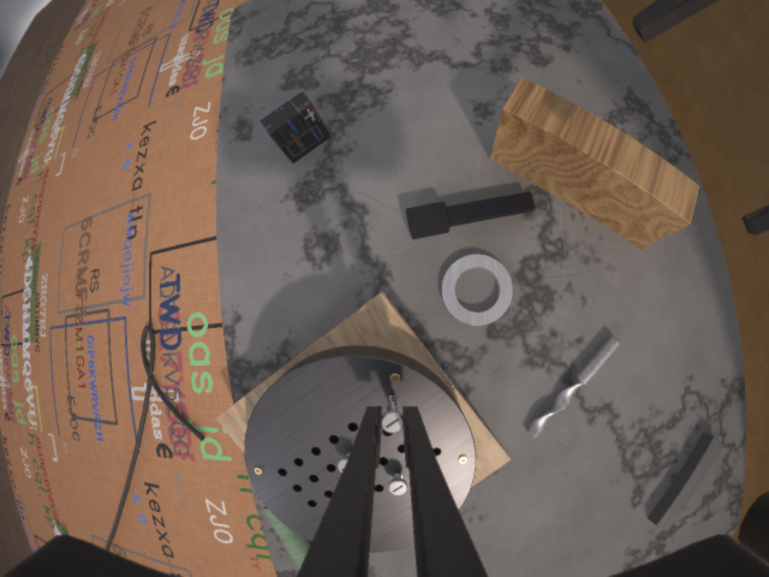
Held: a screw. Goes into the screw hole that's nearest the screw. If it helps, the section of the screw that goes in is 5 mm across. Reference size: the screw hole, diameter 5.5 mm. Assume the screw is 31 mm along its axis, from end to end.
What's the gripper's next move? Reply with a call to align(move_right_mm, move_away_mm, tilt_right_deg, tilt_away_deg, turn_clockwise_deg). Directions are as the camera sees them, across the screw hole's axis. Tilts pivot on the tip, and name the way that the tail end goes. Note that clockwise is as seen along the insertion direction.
align(0.0, 0.2, 0, 0, 0)
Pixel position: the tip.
[392, 399]
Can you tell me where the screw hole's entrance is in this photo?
[392, 399]
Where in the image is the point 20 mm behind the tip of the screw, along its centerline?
[392, 413]
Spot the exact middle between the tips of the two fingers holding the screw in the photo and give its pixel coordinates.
[392, 415]
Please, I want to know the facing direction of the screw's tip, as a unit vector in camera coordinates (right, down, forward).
[0.00, 0.00, 1.00]
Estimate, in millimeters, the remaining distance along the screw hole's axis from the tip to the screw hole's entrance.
0 mm
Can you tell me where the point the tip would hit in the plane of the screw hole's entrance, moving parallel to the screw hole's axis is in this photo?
[392, 399]
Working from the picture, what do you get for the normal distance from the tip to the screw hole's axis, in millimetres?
0
